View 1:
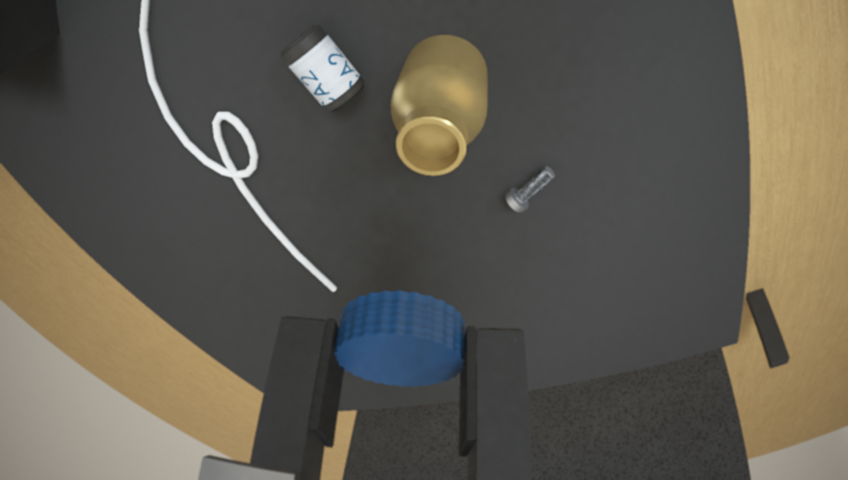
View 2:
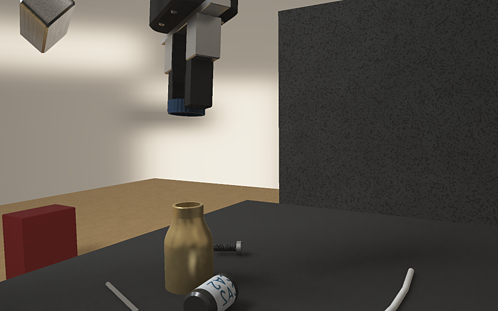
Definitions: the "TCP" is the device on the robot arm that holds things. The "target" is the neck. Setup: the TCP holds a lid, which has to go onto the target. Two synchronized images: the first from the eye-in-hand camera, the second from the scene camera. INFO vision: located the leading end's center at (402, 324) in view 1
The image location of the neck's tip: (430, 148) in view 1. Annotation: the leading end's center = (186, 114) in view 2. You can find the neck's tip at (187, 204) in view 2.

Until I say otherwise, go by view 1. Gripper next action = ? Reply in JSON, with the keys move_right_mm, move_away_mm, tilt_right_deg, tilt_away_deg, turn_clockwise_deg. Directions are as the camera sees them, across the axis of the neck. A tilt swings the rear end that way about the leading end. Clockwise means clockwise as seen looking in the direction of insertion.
{"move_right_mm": -1.7, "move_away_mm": -1.0, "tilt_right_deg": -5, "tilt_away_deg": -4, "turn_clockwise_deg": 0}
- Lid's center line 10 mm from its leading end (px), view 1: (399, 359)
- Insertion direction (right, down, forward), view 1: [0.12, -0.71, 0.70]
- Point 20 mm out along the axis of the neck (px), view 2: (187, 182)
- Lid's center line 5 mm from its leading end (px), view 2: (186, 108)
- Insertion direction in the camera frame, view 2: [0.01, 1.00, 0.08]
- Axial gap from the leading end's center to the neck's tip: 79.4 mm
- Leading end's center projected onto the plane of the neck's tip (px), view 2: (188, 204)
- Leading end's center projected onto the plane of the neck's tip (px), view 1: (434, 151)
